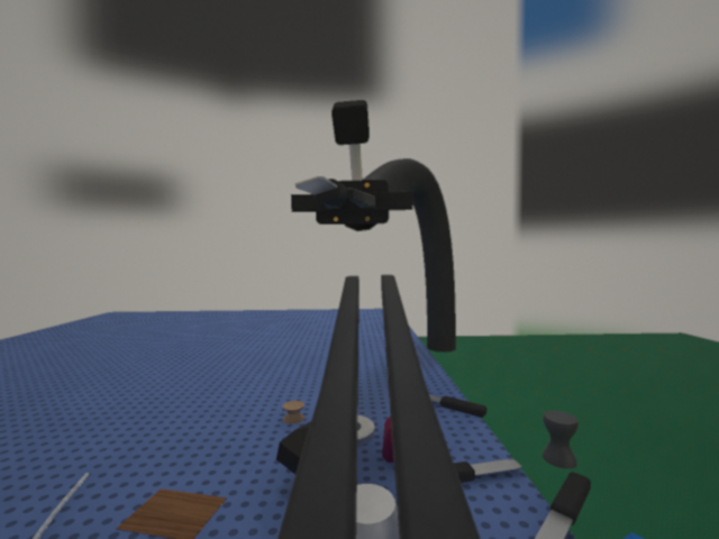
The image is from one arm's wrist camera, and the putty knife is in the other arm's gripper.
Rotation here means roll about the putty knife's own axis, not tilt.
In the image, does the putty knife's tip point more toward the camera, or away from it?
toward

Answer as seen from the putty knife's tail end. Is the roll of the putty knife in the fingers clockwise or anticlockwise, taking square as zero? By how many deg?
clockwise, 15 degrees
